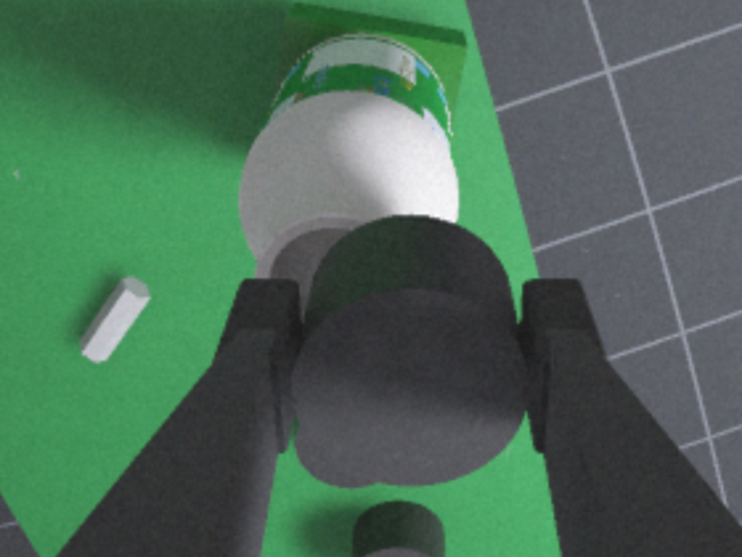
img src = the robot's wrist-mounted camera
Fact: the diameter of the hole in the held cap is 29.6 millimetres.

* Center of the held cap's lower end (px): (410, 307)
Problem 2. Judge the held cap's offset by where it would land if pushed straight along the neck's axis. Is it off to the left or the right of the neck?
right
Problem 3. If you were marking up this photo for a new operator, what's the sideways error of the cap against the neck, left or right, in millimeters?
Right, 13 mm
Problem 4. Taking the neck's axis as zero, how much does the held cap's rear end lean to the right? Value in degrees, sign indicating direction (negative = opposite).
0
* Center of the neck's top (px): (334, 289)
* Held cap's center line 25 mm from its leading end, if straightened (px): (410, 389)
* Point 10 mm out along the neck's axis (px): (330, 316)
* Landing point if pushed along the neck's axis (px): (410, 286)
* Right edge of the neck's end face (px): (412, 295)
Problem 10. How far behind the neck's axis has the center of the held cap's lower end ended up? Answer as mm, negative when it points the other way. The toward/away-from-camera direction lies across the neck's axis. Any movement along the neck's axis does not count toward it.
-2
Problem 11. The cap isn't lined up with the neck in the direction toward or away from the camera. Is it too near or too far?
Too near
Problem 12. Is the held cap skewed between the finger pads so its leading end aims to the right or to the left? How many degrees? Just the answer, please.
0°
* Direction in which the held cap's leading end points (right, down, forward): [0.00, -0.34, 0.94]
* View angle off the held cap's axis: 28°
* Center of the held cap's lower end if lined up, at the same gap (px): (330, 310)
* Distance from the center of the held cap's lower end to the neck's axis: 13 mm
